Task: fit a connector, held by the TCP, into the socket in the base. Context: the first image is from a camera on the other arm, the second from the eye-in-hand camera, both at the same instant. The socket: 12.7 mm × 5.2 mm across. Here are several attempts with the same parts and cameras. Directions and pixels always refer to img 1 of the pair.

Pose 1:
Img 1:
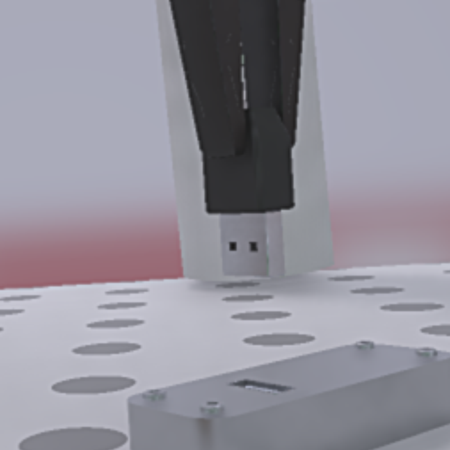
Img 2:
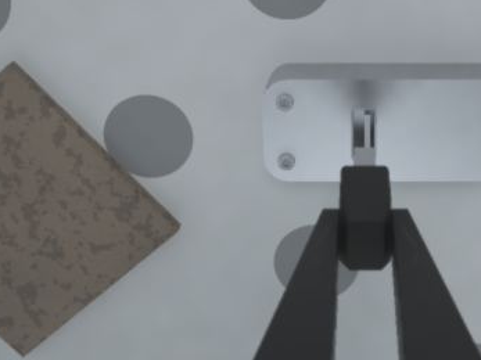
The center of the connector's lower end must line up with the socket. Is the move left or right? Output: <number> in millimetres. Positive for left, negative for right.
0.0

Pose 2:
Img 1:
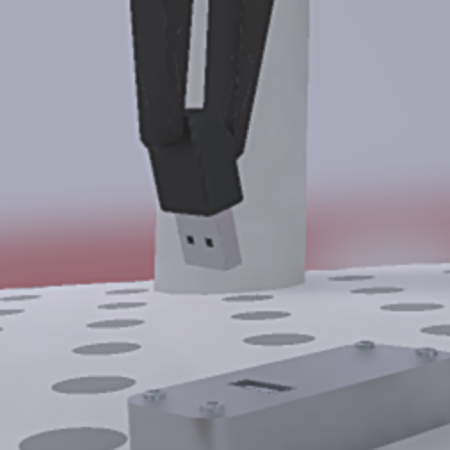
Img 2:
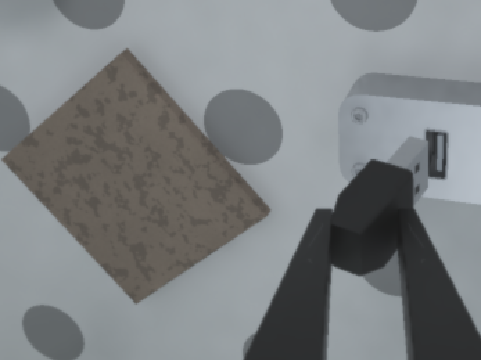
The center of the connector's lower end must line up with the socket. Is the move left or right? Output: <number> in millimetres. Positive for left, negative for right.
-7.5

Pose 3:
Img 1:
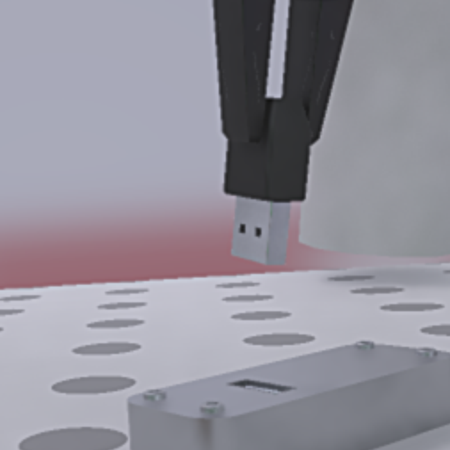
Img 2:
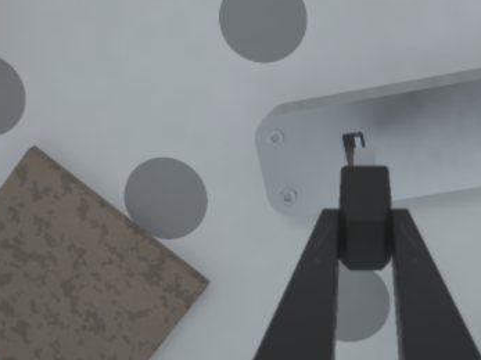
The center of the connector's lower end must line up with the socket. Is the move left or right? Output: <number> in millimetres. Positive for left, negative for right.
0.9

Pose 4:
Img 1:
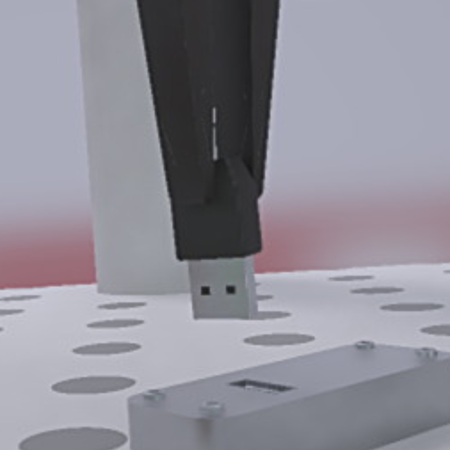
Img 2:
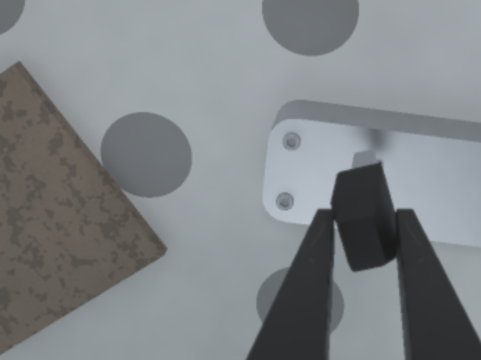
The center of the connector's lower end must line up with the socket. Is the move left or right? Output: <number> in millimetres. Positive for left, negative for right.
-5.7
